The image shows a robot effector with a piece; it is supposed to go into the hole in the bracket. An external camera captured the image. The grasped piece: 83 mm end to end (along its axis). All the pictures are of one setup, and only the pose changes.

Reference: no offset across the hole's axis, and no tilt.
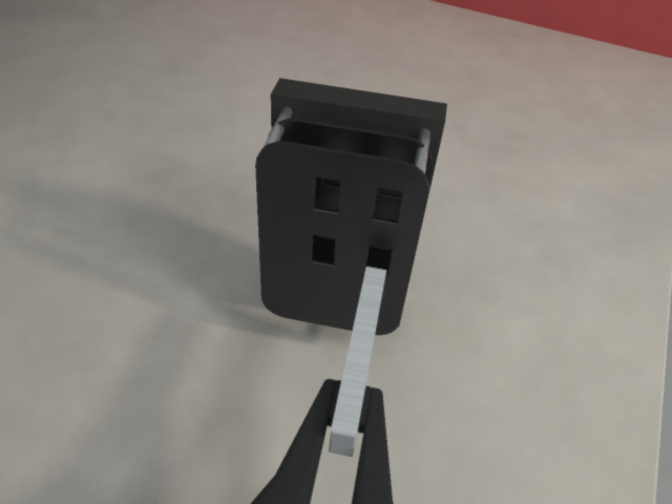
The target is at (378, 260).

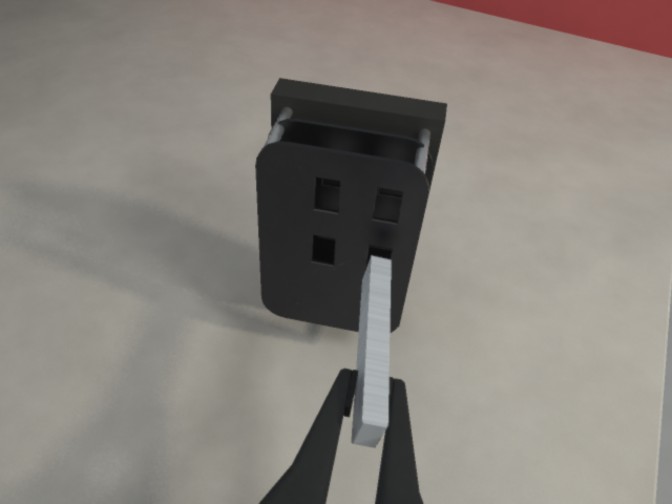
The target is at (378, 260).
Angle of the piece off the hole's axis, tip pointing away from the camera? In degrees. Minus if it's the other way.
1
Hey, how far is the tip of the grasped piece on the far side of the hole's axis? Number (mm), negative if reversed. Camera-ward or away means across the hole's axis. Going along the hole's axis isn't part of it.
-6.0
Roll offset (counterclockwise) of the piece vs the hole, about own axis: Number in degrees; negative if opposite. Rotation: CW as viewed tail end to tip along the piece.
-9
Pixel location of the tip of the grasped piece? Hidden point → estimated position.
(376, 269)
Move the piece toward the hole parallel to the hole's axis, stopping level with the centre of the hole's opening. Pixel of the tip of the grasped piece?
(379, 252)

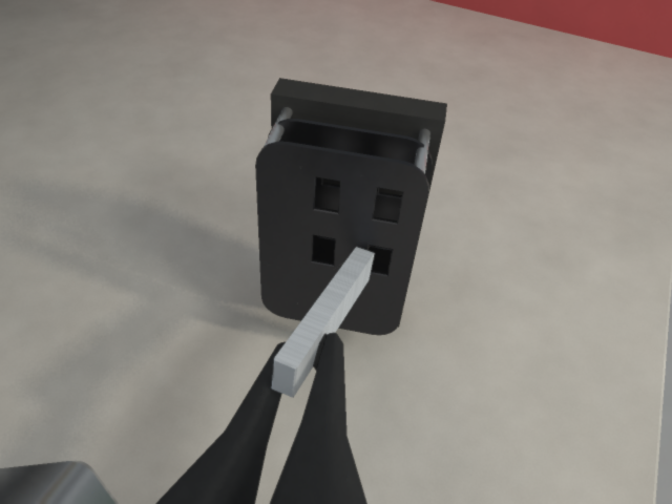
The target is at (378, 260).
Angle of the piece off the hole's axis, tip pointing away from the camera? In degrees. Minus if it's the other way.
10
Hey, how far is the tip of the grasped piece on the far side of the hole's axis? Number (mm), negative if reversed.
0.9
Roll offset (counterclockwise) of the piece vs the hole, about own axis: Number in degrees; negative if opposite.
-1
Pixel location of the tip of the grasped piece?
(362, 263)
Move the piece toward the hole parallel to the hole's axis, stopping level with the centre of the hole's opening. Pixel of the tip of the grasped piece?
(363, 259)

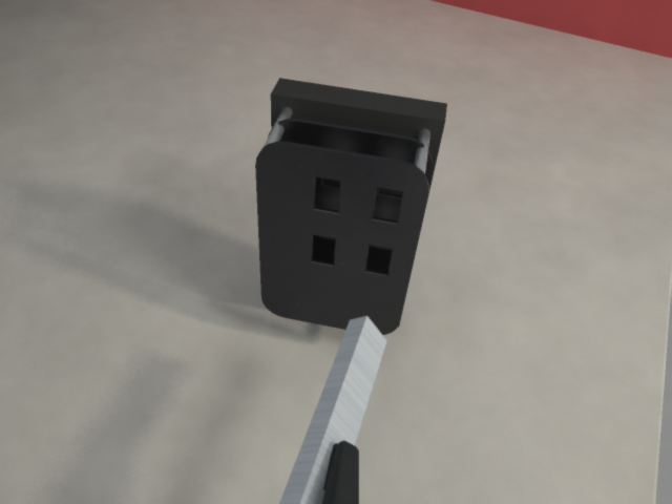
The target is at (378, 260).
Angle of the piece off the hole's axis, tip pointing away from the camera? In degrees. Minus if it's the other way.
0
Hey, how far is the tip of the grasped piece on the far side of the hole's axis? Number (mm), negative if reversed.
1.2
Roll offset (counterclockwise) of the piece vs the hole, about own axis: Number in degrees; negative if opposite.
39
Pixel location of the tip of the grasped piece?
(368, 329)
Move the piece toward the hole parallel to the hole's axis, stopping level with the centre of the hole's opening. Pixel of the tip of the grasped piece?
(381, 263)

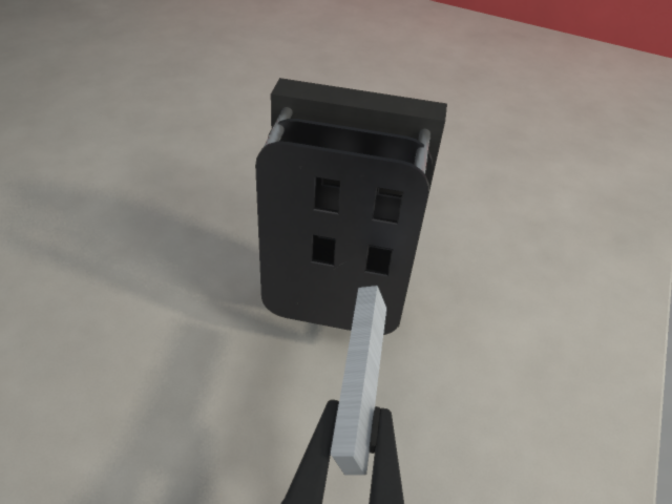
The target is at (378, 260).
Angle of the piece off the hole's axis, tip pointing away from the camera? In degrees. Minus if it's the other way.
-1
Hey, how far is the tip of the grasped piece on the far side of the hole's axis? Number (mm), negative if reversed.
10.5
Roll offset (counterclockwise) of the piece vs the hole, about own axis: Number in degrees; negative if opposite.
22
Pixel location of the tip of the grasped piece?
(372, 297)
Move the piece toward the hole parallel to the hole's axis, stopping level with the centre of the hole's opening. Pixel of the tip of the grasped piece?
(376, 276)
